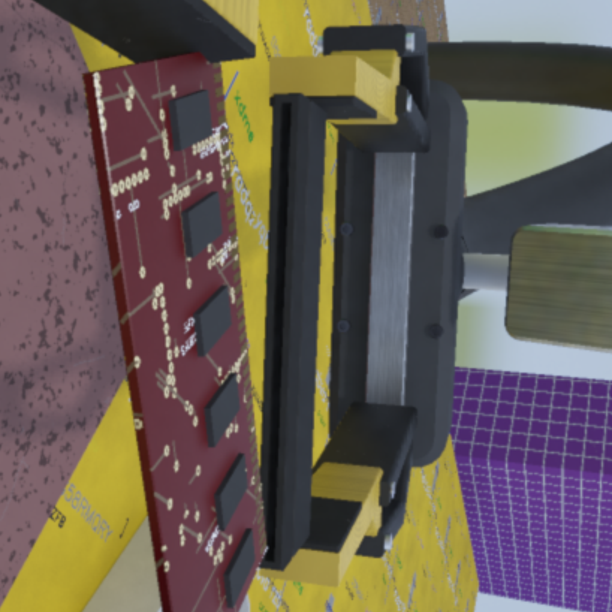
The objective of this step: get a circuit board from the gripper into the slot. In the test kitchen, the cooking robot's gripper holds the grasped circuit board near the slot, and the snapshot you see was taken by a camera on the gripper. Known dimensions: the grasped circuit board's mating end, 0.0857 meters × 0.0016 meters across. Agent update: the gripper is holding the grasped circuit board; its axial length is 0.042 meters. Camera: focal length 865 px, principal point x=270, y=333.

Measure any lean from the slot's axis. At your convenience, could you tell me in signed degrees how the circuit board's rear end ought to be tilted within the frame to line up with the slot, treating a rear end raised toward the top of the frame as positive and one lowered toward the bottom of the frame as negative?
+16°
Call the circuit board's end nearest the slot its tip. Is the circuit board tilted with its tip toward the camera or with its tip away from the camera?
It's tilted 5° with its tip toward the camera.
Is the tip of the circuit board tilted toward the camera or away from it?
toward
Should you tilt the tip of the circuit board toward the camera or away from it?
away
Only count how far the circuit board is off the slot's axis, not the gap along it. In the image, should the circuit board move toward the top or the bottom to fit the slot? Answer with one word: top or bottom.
bottom
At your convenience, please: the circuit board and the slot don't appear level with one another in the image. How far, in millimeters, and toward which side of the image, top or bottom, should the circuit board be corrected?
Toward the bottom, 4.0 mm
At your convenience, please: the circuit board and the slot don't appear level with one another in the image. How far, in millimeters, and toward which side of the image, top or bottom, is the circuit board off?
Toward the top, 4.0 mm
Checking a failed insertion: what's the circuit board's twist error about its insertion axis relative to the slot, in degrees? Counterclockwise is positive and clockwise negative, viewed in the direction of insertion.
2°
